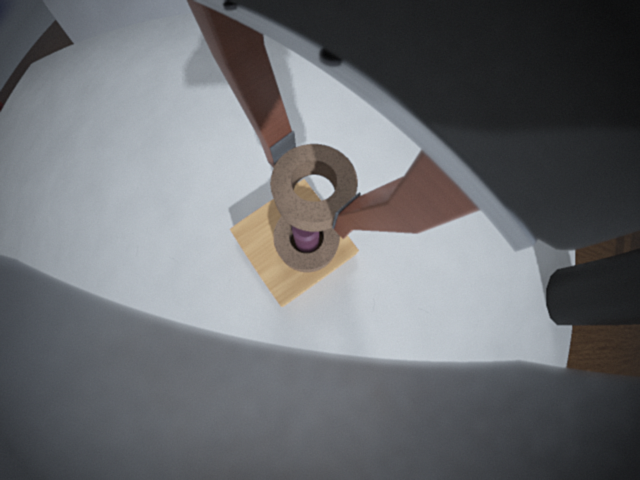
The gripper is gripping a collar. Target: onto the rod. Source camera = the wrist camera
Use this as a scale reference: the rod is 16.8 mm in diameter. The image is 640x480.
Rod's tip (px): [305, 226]
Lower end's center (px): [314, 193]
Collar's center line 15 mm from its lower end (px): [314, 182]
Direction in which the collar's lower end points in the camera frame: [-0.03, 0.21, 0.98]
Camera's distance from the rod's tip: 16.2 cm
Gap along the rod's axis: 11.0 mm
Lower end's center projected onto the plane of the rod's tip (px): [314, 200]
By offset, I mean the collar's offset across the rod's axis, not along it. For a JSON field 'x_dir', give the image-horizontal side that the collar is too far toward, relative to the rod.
right
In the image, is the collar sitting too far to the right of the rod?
Yes
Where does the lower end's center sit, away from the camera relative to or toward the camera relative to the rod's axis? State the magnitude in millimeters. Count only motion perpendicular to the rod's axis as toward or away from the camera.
Away, 16.8 mm
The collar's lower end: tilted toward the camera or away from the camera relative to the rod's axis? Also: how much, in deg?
0.0°
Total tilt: 0.0°
